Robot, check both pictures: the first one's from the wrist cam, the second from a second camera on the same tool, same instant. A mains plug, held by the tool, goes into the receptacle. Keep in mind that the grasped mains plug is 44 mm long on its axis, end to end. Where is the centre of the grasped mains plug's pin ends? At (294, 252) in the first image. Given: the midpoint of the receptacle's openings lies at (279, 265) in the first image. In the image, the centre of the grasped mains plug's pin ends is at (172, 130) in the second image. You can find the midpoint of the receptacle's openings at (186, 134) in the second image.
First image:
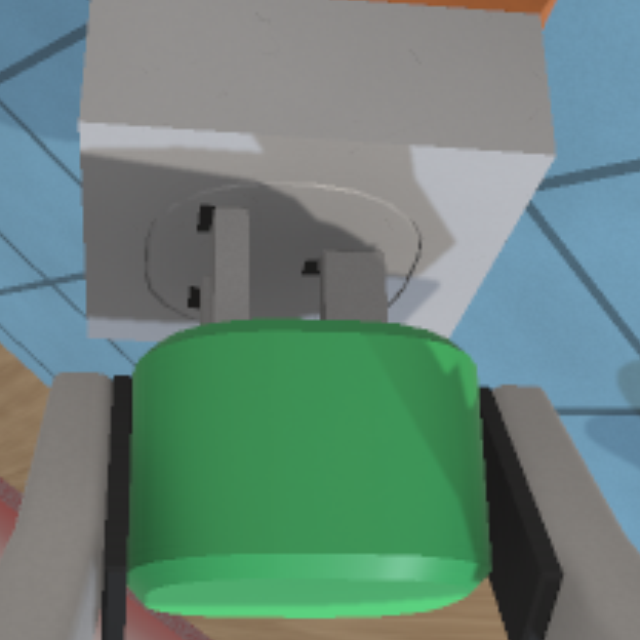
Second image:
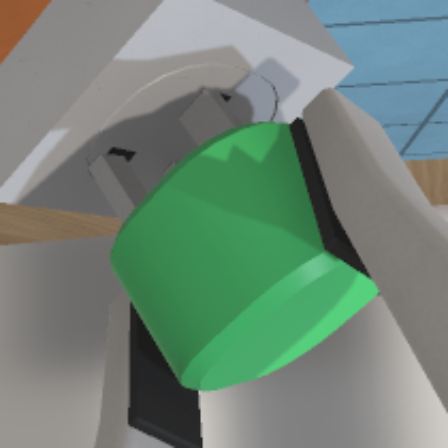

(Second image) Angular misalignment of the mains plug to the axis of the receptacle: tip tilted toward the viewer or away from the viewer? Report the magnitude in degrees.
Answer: Toward, 5°
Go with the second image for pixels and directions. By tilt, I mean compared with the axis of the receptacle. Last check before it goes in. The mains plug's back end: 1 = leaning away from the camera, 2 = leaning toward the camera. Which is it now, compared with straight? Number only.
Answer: 1
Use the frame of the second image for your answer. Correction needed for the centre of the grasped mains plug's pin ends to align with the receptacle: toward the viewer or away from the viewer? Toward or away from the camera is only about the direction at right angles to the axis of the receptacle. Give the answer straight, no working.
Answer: Away
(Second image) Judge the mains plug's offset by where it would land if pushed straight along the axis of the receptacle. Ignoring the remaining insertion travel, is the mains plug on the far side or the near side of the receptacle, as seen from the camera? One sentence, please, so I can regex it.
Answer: It is on the near side.
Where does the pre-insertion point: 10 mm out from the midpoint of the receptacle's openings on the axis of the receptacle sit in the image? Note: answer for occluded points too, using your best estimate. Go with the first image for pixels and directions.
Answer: (279, 332)
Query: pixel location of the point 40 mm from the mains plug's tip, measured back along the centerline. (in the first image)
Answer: (301, 562)
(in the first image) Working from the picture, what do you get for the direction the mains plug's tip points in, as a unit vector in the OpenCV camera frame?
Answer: [0.00, -0.94, 0.34]
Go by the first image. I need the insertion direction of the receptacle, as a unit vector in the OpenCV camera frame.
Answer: [0.02, -0.90, 0.44]
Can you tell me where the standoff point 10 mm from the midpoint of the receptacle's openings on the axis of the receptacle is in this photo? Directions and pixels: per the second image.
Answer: (208, 172)
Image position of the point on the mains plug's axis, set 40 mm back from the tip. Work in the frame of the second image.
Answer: (291, 300)
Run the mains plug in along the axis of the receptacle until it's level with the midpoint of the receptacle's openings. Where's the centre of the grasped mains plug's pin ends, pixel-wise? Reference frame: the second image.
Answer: (169, 124)
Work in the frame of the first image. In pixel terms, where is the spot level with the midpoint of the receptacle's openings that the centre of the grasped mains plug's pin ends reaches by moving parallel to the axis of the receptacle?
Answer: (294, 243)
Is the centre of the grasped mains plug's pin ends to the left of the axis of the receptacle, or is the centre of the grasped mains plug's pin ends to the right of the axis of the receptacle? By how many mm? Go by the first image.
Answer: Right, 2.0 mm
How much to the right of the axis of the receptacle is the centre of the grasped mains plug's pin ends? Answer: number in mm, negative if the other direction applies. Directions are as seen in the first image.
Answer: +2.0
